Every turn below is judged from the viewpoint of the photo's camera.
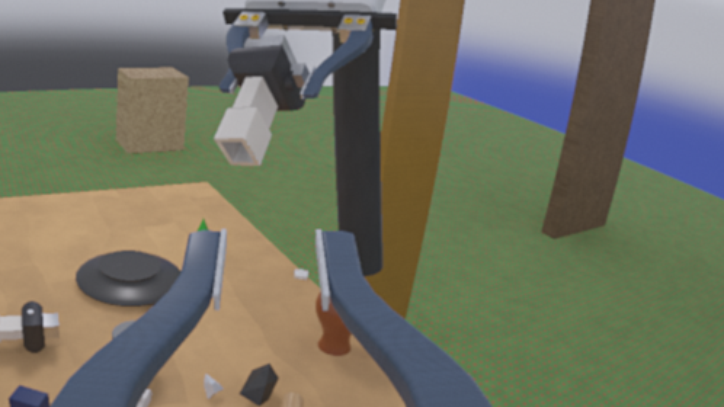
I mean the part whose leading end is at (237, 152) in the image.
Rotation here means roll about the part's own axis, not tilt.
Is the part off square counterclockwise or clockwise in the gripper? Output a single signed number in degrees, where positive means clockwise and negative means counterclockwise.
-9
